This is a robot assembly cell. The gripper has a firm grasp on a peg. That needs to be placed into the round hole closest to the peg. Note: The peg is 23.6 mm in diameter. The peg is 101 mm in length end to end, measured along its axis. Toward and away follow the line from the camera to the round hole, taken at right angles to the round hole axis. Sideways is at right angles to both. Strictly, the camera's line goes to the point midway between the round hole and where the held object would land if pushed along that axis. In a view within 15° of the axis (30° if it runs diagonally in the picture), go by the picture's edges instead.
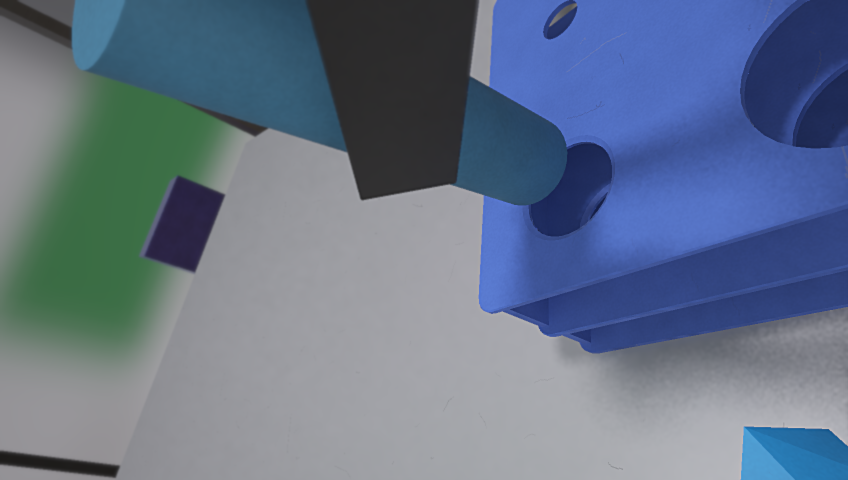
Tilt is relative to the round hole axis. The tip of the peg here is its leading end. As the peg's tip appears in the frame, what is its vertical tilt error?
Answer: Tip tilted up

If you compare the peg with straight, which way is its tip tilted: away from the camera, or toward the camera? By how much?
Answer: Away from the camera, 19 degrees
